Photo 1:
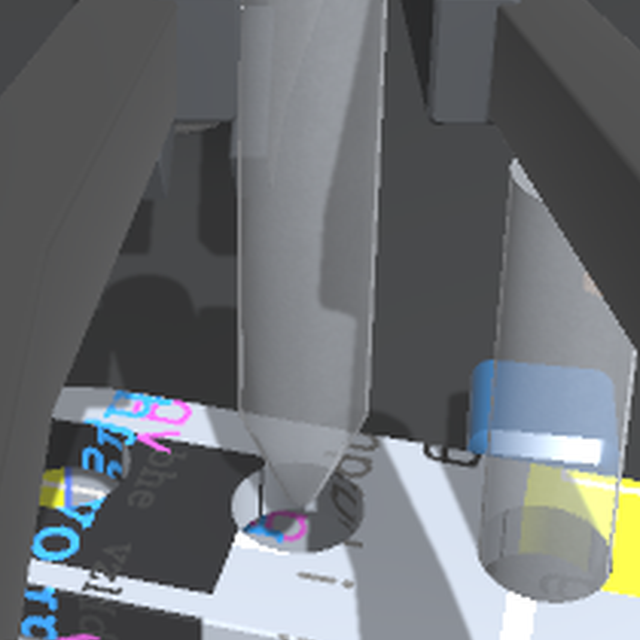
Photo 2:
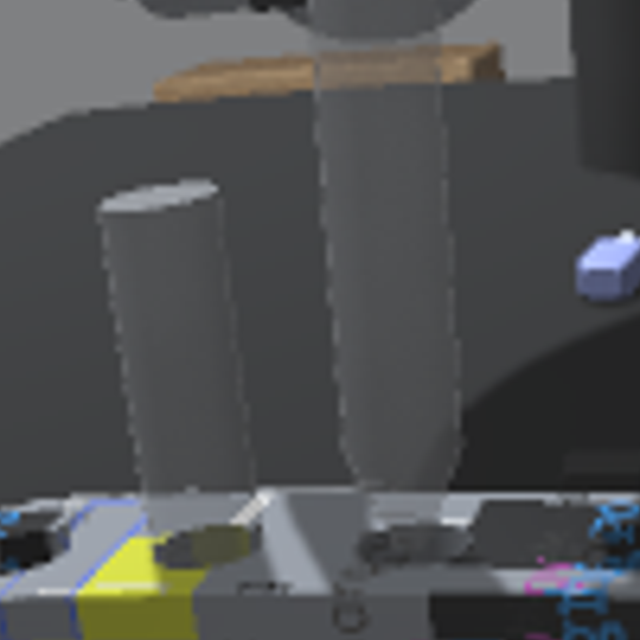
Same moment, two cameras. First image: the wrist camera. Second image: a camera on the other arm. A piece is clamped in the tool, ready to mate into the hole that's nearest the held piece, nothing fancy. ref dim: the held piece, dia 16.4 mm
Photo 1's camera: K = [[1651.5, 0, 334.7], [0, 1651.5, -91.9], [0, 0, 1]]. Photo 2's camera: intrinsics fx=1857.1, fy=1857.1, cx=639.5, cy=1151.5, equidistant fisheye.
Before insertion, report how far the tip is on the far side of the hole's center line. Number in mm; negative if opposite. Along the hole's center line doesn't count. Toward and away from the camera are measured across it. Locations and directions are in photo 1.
2.1
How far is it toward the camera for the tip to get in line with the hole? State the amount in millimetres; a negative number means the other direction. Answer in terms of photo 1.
2.1
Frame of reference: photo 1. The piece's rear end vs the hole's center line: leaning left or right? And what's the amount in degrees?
1° left
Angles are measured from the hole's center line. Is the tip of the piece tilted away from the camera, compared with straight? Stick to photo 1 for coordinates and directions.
Yes
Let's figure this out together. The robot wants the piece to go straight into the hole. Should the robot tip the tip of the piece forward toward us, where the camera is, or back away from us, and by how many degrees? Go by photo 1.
Forward toward us, 4 degrees.
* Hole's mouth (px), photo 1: (298, 506)
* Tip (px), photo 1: (301, 493)
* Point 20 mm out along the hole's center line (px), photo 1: (303, 375)
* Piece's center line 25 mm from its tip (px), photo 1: (304, 338)
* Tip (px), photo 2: (411, 548)
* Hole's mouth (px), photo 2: (414, 544)
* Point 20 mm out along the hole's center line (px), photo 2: (401, 413)
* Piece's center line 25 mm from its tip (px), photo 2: (398, 378)
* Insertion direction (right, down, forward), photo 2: [0.03, 0.75, 0.66]
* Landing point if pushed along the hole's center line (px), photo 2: (411, 550)
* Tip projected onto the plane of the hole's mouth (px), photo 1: (301, 495)
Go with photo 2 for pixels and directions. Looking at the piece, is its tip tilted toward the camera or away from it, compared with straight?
toward
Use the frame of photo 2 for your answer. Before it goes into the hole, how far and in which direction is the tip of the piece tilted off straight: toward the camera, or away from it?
4° toward the camera
